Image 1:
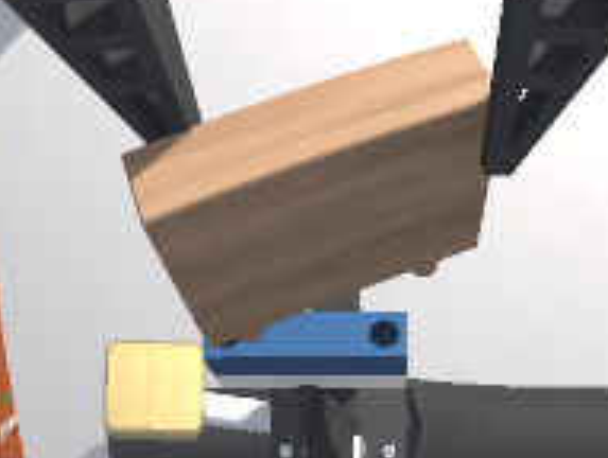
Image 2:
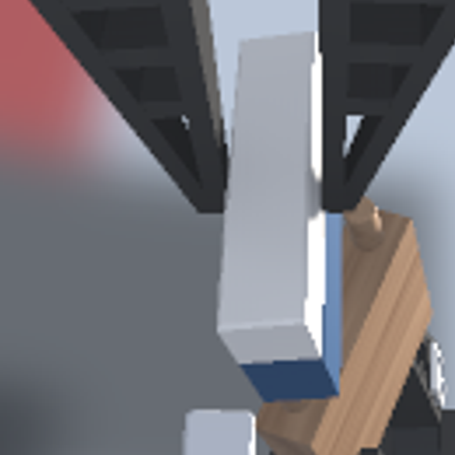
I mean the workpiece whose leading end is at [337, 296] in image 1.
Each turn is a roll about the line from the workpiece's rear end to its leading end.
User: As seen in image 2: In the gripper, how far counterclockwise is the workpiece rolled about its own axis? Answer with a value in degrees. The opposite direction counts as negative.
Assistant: -23
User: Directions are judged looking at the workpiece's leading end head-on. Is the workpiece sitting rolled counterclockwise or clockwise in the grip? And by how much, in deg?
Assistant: clockwise, 23°
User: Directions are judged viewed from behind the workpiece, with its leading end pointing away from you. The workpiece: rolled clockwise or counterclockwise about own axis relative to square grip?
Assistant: counterclockwise
